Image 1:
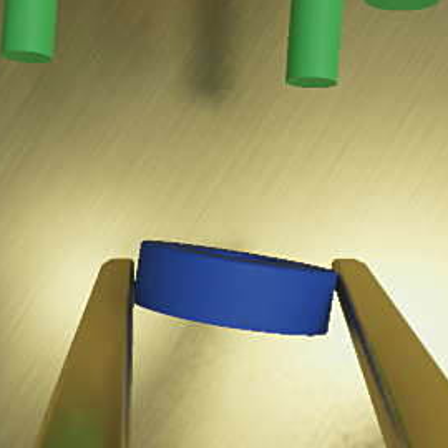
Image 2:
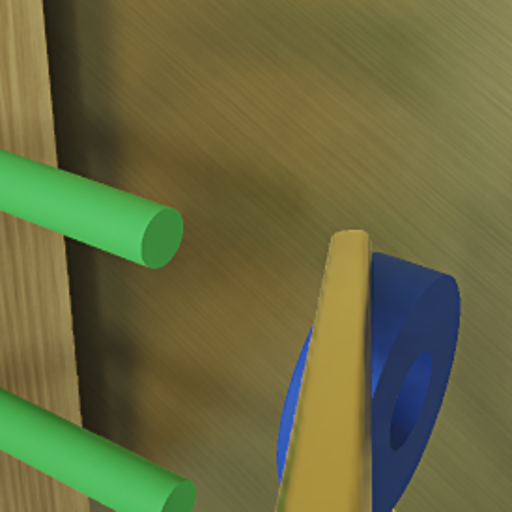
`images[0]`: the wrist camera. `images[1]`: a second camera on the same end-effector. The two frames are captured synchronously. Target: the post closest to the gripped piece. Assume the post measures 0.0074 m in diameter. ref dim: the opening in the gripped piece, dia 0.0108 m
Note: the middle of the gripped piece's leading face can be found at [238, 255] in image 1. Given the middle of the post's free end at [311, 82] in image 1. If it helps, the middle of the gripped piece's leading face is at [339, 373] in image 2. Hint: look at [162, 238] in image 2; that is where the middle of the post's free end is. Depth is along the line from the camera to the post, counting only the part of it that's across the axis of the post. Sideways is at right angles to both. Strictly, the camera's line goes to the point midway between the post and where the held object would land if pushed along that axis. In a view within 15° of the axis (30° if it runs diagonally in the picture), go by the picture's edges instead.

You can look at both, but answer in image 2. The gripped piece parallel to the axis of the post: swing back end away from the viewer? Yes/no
no
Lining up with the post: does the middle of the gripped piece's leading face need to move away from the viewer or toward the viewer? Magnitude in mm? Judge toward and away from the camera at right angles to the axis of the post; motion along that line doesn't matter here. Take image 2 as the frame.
toward, 5 mm
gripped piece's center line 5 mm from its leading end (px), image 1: [233, 290]
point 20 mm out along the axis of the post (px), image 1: [301, 222]
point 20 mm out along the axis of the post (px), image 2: [301, 289]
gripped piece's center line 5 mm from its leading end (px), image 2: [380, 389]
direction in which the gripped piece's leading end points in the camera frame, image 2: [-0.90, -0.23, 0.36]
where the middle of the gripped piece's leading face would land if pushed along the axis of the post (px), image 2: [163, 302]
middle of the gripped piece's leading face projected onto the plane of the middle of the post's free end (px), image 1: [251, 76]
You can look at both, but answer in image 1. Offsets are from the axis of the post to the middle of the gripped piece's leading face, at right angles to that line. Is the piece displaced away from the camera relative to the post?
No
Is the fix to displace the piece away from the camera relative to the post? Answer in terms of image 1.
Yes
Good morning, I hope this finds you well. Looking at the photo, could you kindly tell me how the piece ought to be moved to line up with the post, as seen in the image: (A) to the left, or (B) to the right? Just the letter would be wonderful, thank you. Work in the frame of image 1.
B
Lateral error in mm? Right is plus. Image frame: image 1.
-8 mm
